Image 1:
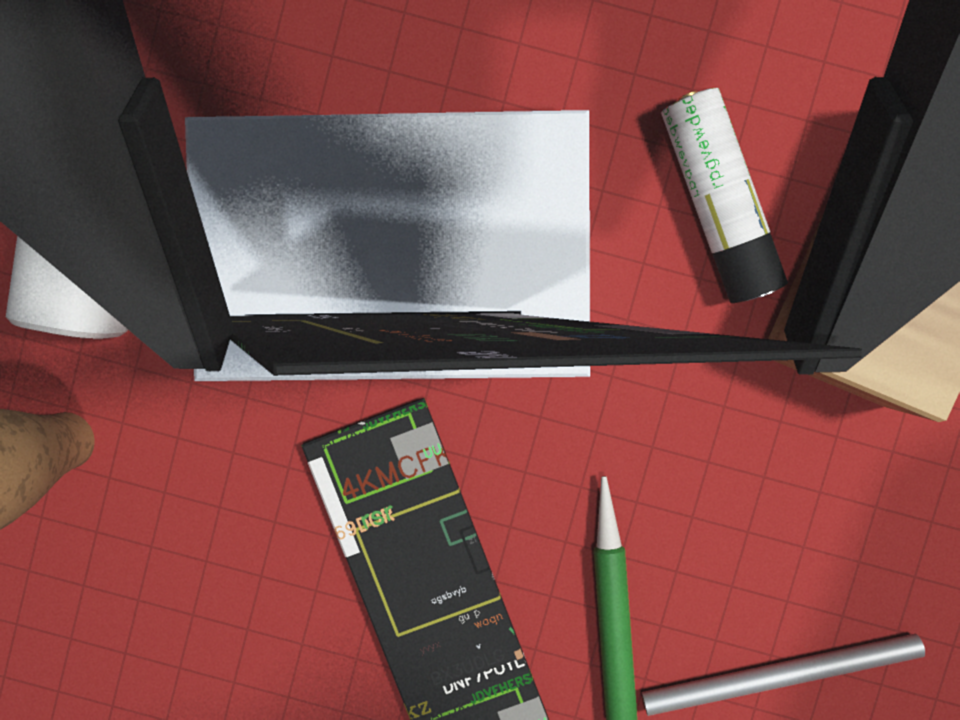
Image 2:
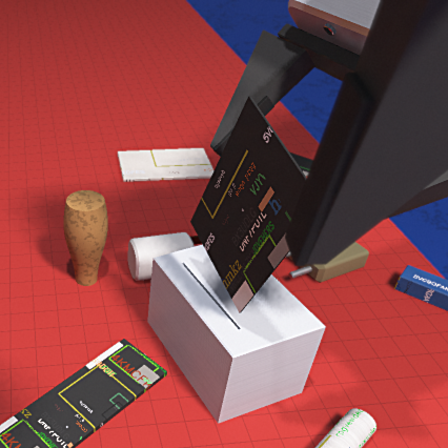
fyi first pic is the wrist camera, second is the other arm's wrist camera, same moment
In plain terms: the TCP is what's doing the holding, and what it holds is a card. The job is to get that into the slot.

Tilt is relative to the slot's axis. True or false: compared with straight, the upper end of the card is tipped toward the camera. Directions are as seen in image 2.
True
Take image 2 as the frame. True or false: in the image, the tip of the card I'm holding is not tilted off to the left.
False
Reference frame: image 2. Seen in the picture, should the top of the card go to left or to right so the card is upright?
left
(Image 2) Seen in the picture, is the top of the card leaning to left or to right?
right
